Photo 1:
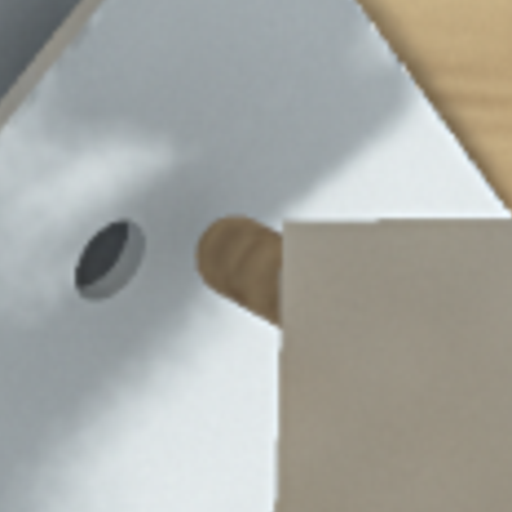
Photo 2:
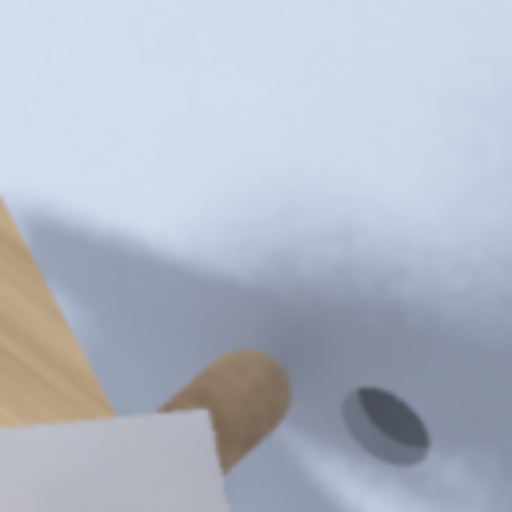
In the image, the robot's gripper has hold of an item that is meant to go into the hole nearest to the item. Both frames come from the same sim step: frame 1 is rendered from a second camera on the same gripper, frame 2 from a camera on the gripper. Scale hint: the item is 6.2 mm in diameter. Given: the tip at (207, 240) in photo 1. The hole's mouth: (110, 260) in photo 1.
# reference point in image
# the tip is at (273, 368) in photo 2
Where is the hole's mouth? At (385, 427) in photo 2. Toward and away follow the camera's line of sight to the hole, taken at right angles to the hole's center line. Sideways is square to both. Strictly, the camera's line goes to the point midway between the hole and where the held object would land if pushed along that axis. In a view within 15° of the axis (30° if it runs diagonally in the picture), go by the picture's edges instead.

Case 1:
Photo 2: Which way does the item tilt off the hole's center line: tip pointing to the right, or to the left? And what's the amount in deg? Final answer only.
Right, 4°
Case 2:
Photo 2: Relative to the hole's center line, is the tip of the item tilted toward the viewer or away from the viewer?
Toward
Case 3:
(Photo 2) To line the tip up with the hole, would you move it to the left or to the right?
Right
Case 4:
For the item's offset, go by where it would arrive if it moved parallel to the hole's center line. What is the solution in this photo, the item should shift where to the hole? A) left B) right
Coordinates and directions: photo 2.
B
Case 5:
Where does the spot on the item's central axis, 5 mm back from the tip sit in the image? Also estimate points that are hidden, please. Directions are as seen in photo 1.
(255, 267)
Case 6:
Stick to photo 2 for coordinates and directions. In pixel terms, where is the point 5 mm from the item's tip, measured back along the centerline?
(224, 412)
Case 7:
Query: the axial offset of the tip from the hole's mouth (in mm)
2 mm
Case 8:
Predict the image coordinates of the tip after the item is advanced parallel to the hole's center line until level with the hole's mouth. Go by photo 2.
(286, 355)
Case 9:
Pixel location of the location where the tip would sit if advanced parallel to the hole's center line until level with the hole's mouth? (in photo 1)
(194, 230)
